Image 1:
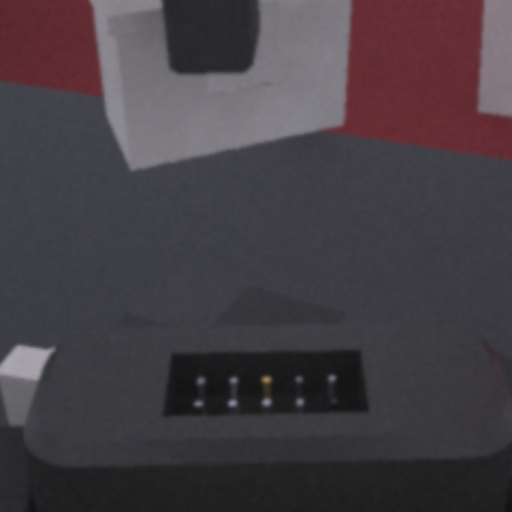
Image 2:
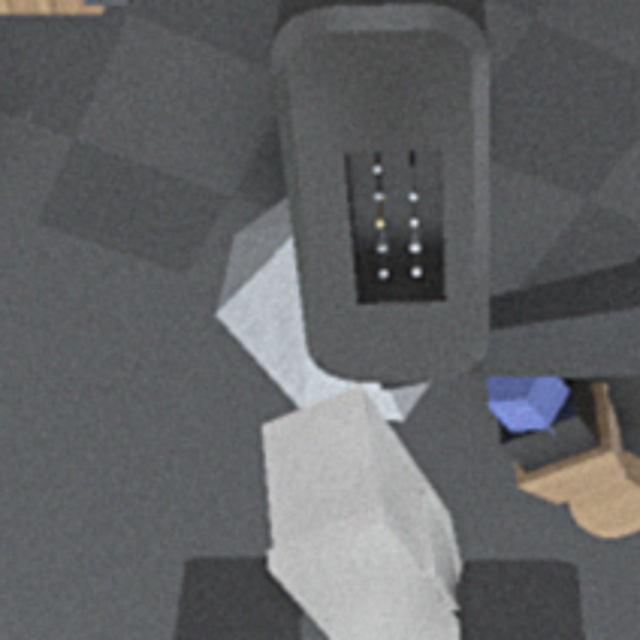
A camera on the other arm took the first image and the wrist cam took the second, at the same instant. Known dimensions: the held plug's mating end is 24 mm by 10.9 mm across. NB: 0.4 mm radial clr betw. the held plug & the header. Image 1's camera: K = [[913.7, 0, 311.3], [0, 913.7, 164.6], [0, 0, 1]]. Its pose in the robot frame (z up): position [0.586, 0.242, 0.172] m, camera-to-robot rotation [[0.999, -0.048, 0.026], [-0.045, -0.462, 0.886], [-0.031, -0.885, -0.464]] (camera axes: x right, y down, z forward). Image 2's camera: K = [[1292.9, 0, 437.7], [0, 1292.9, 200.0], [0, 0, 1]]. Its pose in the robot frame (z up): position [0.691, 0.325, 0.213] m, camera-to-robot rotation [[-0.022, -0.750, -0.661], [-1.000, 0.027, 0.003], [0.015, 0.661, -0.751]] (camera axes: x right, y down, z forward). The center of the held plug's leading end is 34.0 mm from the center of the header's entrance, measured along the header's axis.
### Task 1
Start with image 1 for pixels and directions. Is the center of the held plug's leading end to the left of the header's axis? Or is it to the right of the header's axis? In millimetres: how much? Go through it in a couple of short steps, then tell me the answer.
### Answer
Leading end at (225, 122), header at (266, 381)
Gap along the axis ≈ 34.0 mm
Pushed straight in, it lands at (233, 361)
Its miss has a component of 33.0 px to the left
Scale that way ≈ 7.9 px/mm
Offset = 33.0 / 7.9 = 4.2 mm
Answer: 4.2 mm left
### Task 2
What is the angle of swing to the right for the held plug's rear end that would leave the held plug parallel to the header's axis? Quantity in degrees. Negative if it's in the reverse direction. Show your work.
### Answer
Leading end at (225, 122)
10 mm back along its center line: (222, 42)
If it were straight, that would be at (222, 36)
The difference has a component of 0.4 px to the right
At about 9.51 px/mm, that's 0.4 / 9.51 = 0.0 mm
Its rear end leans asin(0.0 / 10) = 0° that way
Answer: 0
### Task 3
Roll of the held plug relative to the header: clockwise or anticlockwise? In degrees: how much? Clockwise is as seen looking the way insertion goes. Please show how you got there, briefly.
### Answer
Across its leading end, its midline runs from (118, 144) to (323, 101)
Matched to the header, that would run from (116, 122) to (332, 122)
So it's rolled about 21° anticlockwise
Answer: 21 deg anticlockwise
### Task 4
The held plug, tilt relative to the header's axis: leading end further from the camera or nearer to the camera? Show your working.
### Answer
Leading end at (225, 122)
10 mm back along its center line: (222, 42)
If it were straight, that would be at (222, 36)
The difference has a component of 5.0 px nearer to the camera
At about 3.27 px/mm, that's 5.0 / 3.27 = 1.5 mm
Its rear end leans asin(1.5 / 10) = 9° that way, so its leading end points further from the camera
Answer: Further
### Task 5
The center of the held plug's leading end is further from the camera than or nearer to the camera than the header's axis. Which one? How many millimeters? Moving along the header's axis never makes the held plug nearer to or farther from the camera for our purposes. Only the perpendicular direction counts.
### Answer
4.0 mm further
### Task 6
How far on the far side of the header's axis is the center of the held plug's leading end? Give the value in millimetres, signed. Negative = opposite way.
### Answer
4.0
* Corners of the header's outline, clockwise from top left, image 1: (171, 353), (360, 349), (369, 412), (162, 416)
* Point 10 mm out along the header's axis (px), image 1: (265, 317)
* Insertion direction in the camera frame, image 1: [-0.01, 0.88, 0.47]
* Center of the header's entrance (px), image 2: (397, 230)
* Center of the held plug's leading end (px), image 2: (360, 470)
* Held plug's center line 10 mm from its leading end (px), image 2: (372, 547)
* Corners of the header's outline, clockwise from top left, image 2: (343, 152), (442, 149), (446, 302), (356, 304)
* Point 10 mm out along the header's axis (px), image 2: (396, 285)
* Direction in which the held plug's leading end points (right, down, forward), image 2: [-0.17, -0.61, 0.78]
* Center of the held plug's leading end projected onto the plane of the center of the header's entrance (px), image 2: (368, 257)
